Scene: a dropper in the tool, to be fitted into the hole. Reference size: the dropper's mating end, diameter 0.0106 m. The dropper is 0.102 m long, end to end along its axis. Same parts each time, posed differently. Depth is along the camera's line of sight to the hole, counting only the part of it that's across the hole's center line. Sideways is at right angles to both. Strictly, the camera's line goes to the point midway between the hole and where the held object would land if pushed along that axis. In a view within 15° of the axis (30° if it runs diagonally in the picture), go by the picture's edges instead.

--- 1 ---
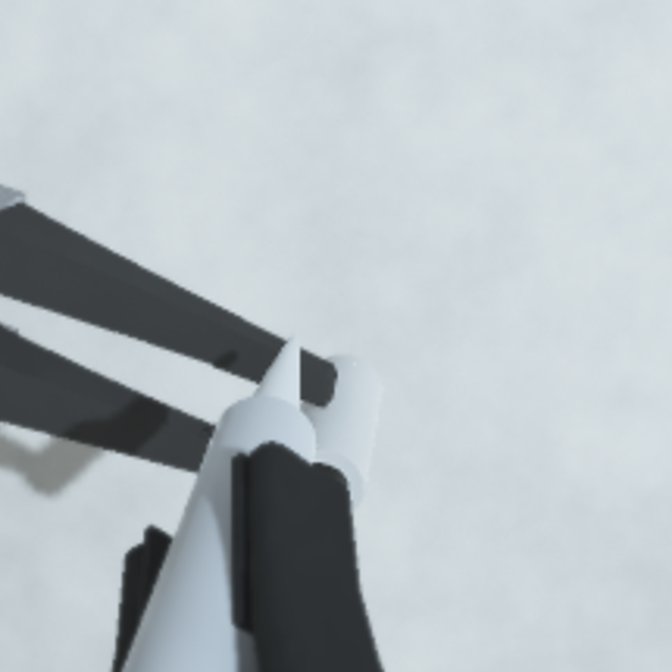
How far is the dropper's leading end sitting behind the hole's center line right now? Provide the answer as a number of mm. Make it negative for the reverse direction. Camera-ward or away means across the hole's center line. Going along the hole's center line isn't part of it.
-29.4

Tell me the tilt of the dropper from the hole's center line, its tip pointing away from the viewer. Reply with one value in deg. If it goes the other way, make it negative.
3

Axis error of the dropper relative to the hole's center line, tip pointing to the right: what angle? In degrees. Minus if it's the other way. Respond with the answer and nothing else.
-2
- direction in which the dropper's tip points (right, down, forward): [0.15, -0.37, 0.92]

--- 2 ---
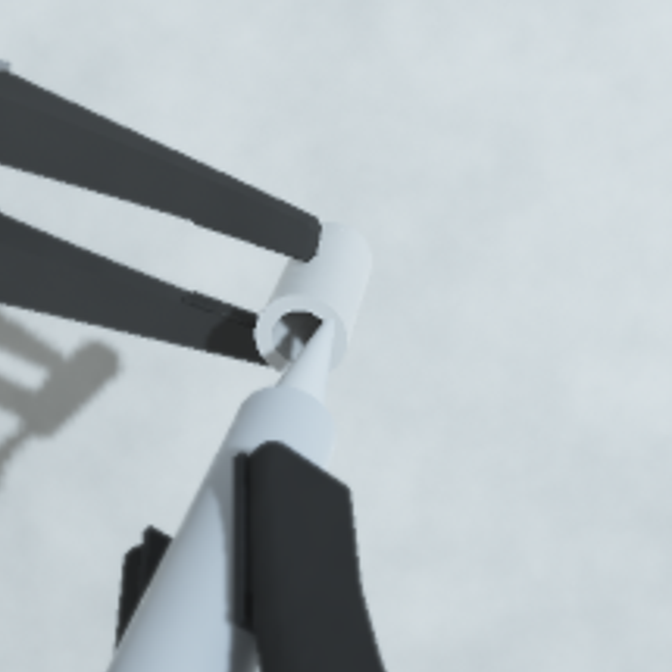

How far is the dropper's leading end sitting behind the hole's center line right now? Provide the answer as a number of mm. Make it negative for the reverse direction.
-6.1

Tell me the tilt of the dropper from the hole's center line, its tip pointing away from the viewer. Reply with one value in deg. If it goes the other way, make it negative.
-2

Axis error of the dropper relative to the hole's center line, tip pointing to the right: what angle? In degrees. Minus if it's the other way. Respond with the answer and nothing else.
1
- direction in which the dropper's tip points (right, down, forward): [0.24, -0.41, 0.88]

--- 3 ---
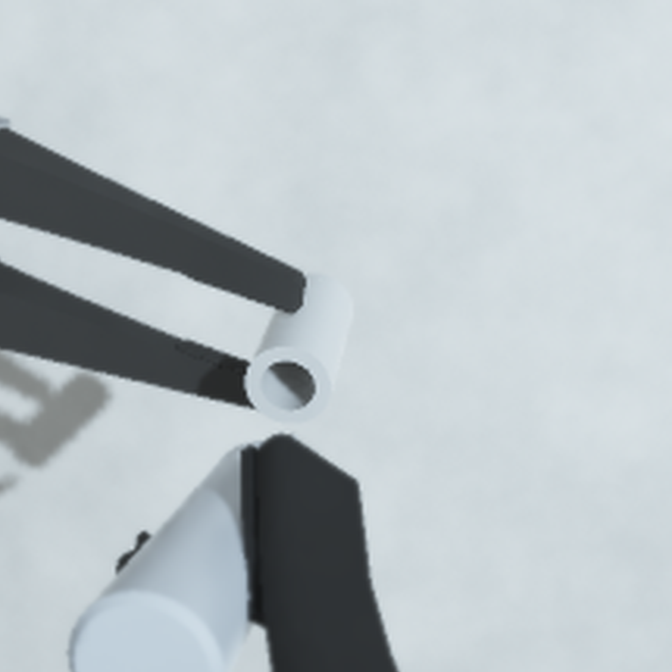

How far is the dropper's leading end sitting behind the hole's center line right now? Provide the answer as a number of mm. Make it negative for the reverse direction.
2.2

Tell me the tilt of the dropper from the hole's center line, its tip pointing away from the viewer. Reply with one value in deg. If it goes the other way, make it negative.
17
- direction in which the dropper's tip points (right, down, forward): [0.17, -0.08, 0.98]

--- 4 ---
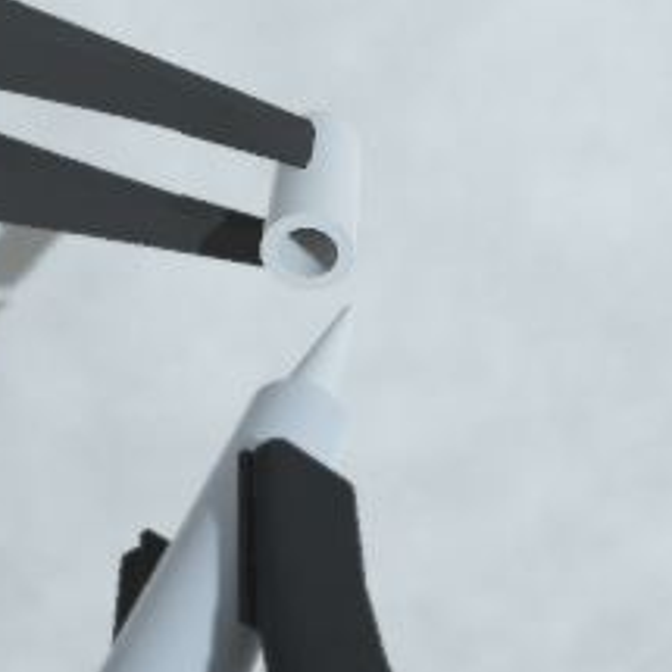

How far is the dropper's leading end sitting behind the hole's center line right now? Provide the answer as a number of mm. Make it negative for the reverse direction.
5.0

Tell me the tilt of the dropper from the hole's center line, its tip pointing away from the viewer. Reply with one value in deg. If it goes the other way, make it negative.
9

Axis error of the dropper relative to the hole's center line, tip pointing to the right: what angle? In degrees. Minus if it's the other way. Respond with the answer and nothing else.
11
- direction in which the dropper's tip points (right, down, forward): [0.29, -0.44, 0.85]

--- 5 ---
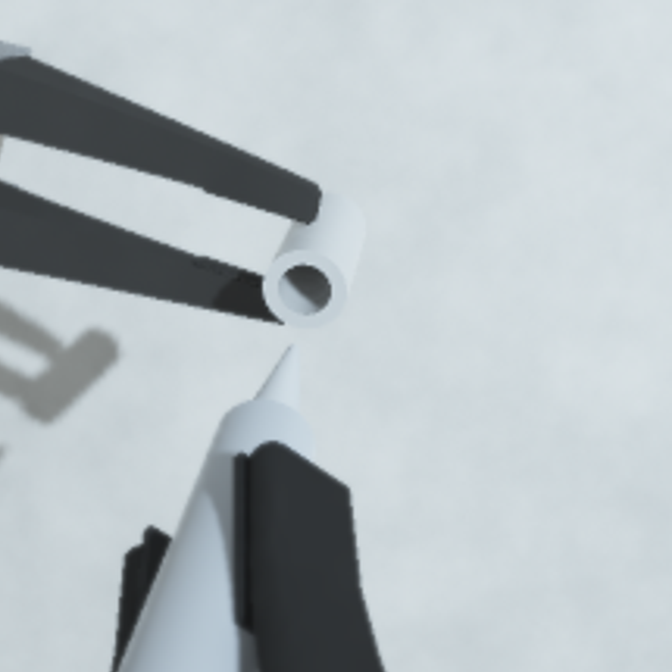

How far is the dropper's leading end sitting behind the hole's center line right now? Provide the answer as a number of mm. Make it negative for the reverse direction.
0.9

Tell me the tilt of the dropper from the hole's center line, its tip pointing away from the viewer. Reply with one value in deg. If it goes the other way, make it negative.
3

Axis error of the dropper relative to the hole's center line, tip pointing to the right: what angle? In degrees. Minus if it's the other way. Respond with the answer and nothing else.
-2
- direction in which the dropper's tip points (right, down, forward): [0.15, -0.35, 0.93]

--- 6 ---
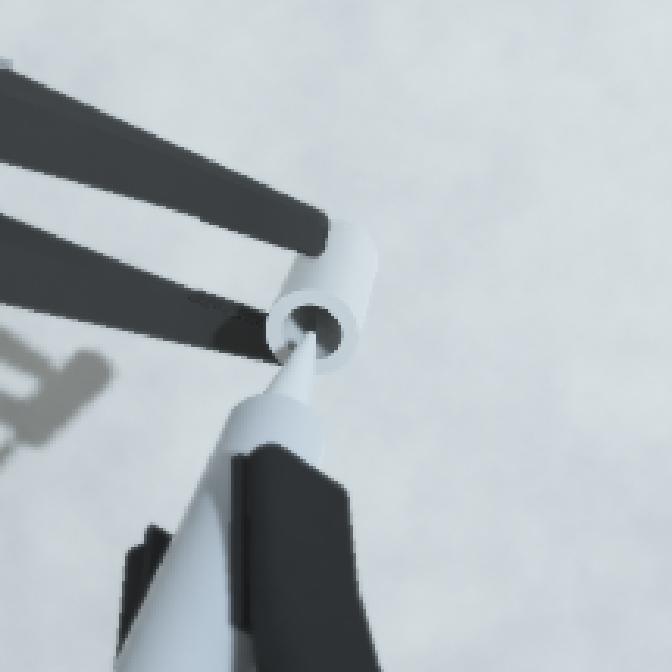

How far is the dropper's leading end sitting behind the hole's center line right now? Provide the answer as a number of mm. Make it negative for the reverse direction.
0.0

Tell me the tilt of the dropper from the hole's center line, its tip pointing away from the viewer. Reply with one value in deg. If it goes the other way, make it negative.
0

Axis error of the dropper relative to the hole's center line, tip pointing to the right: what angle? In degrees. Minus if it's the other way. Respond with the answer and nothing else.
0
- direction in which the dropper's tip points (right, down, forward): [0.19, -0.38, 0.91]

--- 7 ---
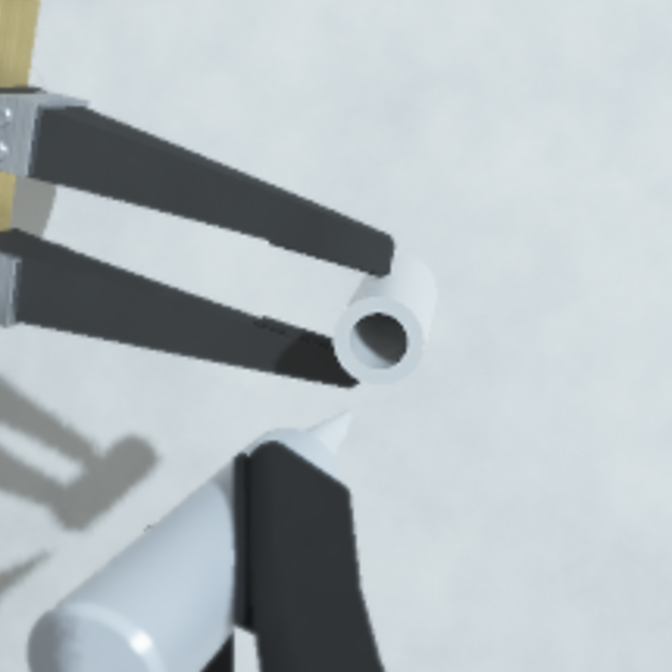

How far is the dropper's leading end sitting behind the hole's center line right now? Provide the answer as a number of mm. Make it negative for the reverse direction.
12.8

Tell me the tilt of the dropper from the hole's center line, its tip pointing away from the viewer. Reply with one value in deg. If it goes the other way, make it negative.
3

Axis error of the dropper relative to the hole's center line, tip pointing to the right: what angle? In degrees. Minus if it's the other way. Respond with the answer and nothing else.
7
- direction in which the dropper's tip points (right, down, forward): [0.32, -0.14, 0.94]

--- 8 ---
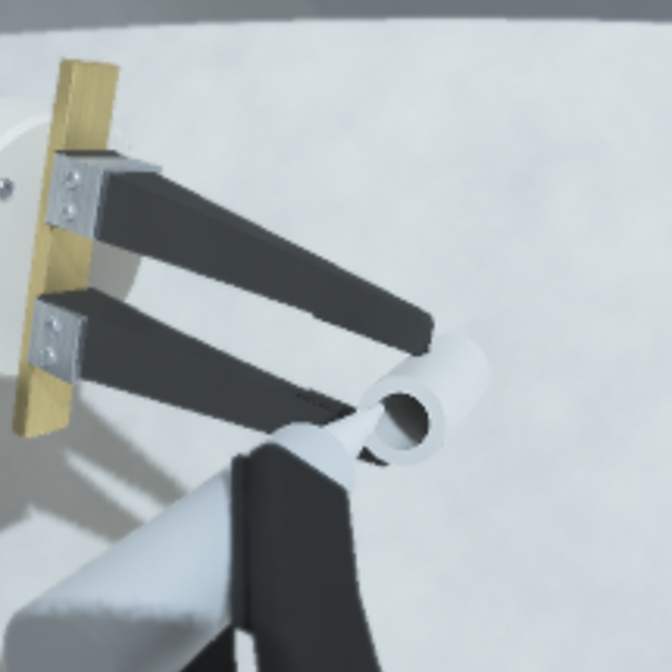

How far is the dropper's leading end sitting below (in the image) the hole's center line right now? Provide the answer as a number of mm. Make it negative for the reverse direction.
-3.0

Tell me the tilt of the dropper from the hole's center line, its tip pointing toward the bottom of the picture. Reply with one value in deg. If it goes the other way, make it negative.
0

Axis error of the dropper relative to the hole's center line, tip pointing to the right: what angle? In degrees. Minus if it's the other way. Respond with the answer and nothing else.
0
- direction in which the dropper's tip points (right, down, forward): [0.41, -0.16, 0.90]
